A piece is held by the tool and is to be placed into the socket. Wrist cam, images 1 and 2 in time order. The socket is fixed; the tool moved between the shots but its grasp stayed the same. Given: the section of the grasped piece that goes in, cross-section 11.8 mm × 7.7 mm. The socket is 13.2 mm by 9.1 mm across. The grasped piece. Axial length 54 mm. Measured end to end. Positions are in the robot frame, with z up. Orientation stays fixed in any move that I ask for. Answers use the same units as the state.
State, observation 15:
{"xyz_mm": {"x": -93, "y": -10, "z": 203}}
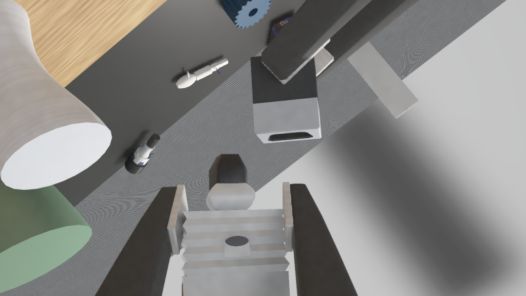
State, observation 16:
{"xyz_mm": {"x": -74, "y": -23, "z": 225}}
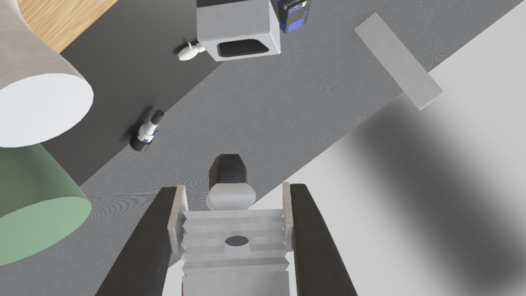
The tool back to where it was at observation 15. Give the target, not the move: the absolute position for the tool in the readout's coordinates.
{"x": -93, "y": -10, "z": 203}

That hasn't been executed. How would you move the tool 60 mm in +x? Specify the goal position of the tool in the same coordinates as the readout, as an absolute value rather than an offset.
{"x": -14, "y": -23, "z": 225}
